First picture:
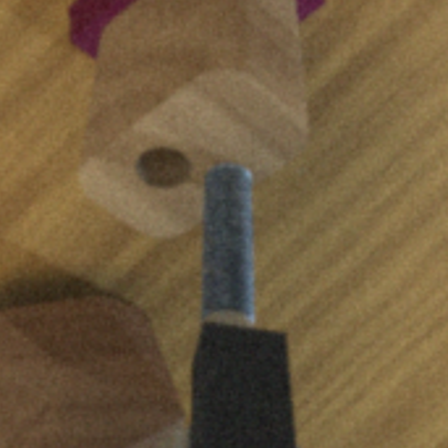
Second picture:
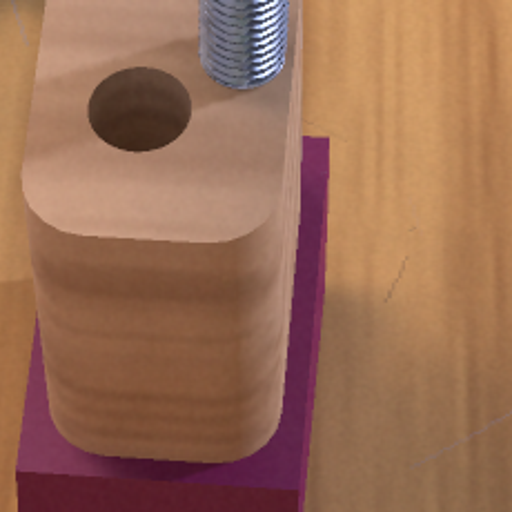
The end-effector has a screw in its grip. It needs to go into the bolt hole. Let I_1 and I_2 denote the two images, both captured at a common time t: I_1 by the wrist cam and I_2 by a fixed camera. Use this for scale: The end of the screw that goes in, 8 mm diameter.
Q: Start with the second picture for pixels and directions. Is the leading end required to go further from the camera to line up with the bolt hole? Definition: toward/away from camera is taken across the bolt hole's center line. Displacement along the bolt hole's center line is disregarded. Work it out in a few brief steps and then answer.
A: The second picture: leading end at (242, 55), bolt hole at (139, 109)
The first picture: leading end at (227, 178), bolt hole at (163, 168)
Let g be the gap along the axis, d the offset away from the second picture's camera, and s the offset to the right in the second picture
s ≈ 9.4 mm
In the second picture it looks 4.1 mm out along the axis: 0.59 g + 0.81 d - 0.02 s = 4.1
In the first picture it looks 1.0 mm out along the axis: 0.69 g - 0.6 d + 0.41 s = 1.0
Solving: g = 0.3 mm, d = 5.1 mm
Answer: No
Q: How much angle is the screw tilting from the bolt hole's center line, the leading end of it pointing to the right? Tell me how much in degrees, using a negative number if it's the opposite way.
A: -2
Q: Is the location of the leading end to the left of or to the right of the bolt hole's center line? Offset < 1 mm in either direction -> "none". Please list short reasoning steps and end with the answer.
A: Leading end at (242, 55), bolt hole at (139, 109)
Gap along the axis ≈ 0.3 mm
Pushed straight in, it lands at (242, 58)
Its miss has a component of 104.8 px to the right
Scale that way ≈ 11.13 px/mm
Offset = 104.8 / 11.13 = 9.4 mm
Answer: Right
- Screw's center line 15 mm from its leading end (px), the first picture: (227, 249)
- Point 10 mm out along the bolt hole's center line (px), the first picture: (160, 212)
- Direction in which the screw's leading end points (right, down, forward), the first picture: [0.01, -0.67, 0.74]
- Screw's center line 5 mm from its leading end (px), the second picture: (243, 23)
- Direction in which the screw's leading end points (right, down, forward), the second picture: [0.02, 0.44, 0.90]
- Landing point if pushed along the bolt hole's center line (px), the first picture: (227, 176)
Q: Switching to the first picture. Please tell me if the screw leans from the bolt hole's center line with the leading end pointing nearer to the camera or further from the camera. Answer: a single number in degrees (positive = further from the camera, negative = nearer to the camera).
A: -3
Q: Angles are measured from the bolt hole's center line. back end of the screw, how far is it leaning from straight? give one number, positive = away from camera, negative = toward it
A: +3°
